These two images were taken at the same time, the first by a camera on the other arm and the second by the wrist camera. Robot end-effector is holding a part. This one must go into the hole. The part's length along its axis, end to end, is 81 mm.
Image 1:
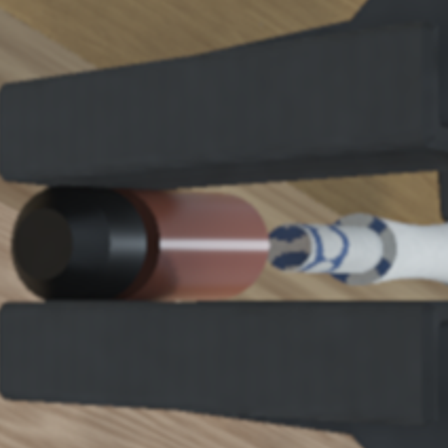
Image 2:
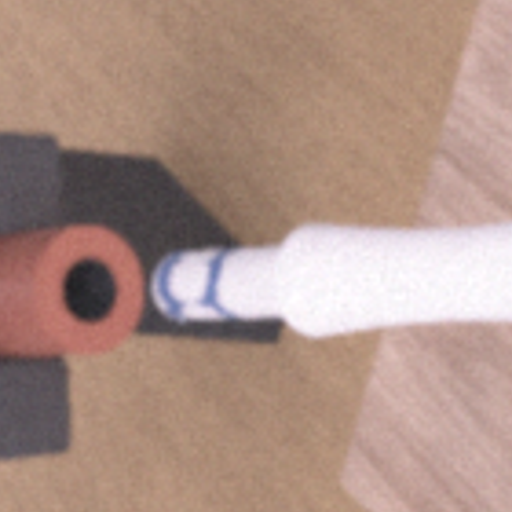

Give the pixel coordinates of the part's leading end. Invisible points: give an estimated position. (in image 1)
x=287, y=247

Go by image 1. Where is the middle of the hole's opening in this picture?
x=216, y=246

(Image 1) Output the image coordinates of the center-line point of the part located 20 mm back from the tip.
x=382, y=250

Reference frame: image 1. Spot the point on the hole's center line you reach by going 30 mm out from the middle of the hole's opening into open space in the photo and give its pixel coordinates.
x=388, y=248

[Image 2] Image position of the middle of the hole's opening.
x=89, y=290

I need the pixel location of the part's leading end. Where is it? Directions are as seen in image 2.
x=178, y=286

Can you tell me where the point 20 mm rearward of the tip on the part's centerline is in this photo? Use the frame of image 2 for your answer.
x=374, y=277

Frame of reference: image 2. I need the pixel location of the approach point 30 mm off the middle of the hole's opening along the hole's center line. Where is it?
x=342, y=276

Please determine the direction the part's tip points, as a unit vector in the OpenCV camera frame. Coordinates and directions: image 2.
[-0.60, 0.00, 0.80]

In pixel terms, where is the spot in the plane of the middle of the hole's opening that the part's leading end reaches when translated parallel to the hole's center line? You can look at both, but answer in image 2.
x=90, y=290

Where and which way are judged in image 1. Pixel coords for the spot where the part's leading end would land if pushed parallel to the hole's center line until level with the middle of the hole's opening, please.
x=216, y=246

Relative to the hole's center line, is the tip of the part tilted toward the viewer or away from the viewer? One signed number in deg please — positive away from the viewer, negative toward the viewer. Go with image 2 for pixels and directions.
-4

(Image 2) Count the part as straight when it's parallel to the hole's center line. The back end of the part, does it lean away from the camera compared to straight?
Yes

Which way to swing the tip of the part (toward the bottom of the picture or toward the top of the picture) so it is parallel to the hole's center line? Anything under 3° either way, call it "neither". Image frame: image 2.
neither
